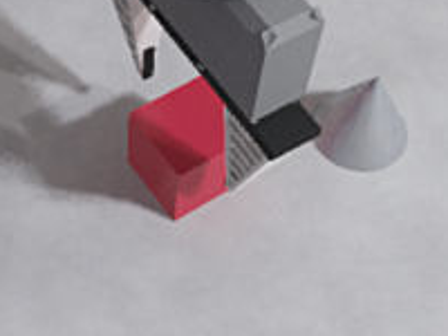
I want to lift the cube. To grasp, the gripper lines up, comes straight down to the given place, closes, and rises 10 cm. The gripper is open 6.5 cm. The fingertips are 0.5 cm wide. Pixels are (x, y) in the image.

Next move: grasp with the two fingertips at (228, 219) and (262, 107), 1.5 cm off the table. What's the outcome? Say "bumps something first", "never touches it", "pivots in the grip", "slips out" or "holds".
slips out
